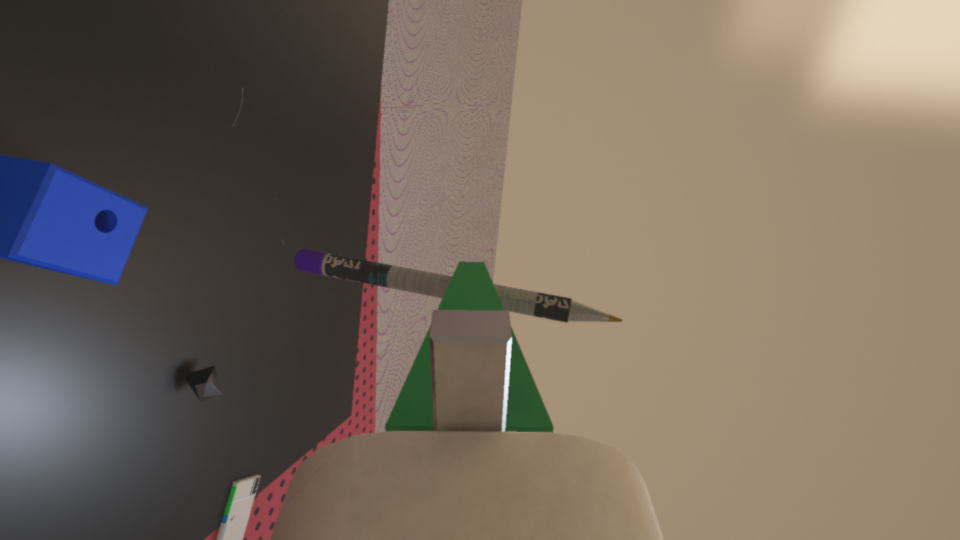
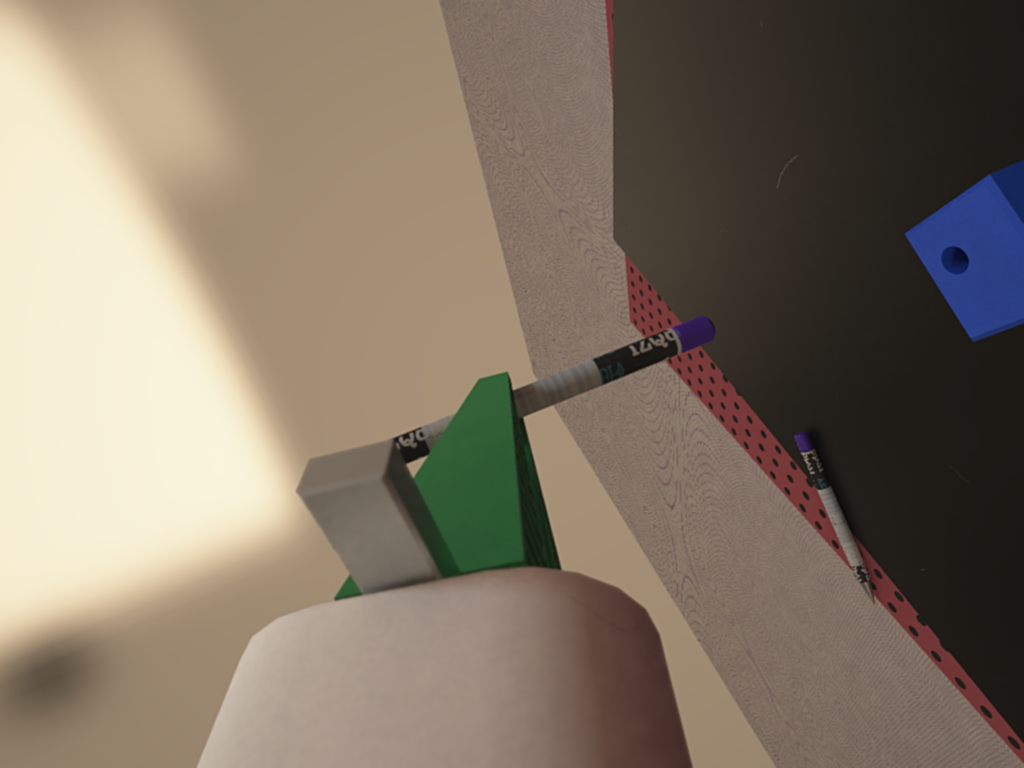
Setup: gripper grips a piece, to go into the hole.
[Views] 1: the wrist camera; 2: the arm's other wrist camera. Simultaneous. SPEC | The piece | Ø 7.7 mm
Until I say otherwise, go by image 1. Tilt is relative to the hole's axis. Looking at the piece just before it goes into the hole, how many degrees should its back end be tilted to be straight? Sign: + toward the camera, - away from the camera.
+2°

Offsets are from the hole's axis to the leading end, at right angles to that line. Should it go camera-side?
Yes.

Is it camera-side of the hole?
No.

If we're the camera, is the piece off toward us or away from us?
away from us
